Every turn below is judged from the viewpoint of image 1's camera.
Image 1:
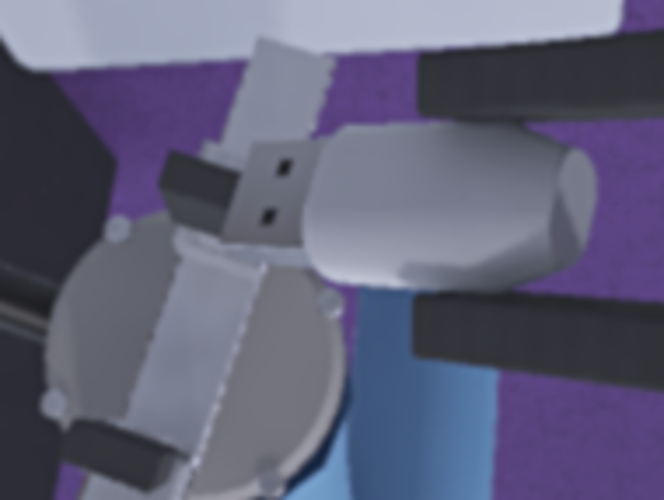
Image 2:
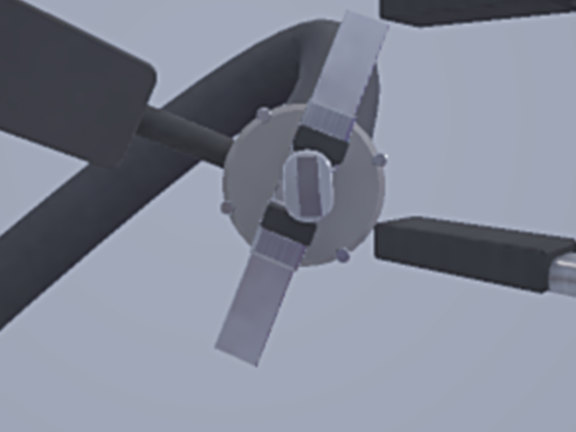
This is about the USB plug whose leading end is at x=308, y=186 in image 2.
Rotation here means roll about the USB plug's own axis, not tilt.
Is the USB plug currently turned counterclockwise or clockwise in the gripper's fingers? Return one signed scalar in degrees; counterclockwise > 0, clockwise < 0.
-25
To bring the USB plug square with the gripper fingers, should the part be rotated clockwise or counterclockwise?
counterclockwise
